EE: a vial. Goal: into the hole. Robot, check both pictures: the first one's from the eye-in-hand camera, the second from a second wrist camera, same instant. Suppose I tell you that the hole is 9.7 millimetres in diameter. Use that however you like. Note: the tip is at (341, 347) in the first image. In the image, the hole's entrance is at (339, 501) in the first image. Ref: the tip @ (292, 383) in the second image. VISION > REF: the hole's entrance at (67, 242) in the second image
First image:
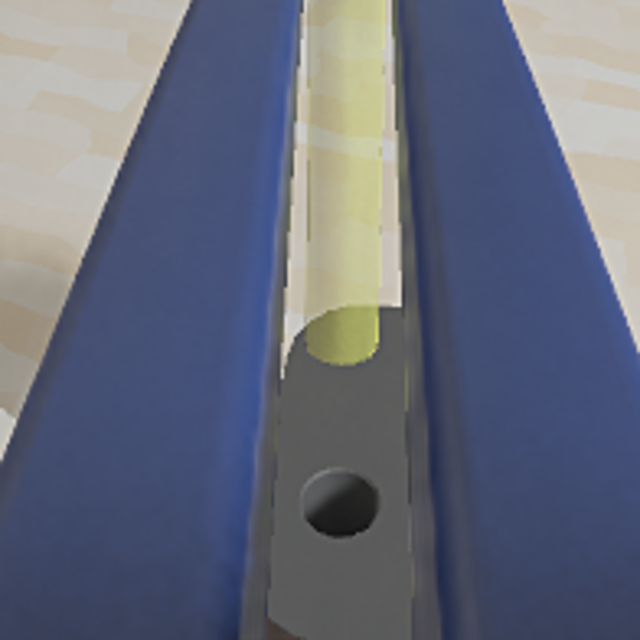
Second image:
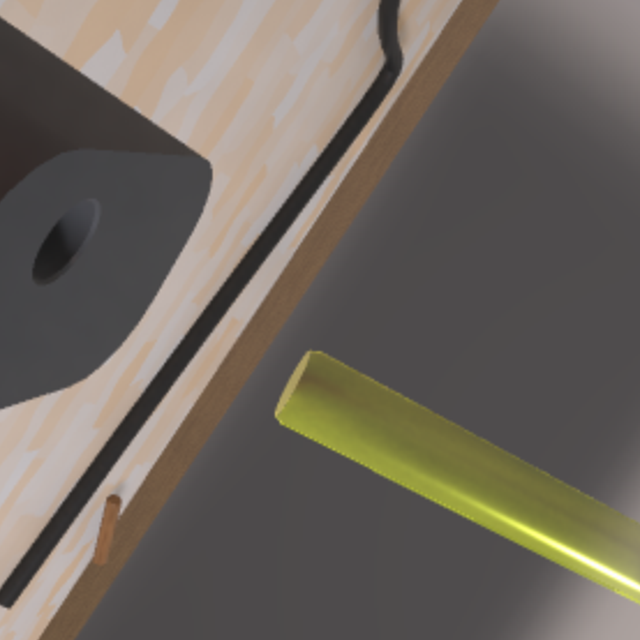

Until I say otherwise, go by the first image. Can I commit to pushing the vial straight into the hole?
Not yet. Swing the vial's tail end 16° to the near side, pivoting on its tip. Shift the vial 1.6 mm to the near side. Then guide it straight in.
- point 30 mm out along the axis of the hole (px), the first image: (341, 325)
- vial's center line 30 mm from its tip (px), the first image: (345, 108)
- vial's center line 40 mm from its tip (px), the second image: (605, 546)
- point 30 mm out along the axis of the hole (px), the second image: (329, 414)
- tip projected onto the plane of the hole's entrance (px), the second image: (75, 240)
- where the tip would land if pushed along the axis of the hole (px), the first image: (340, 491)
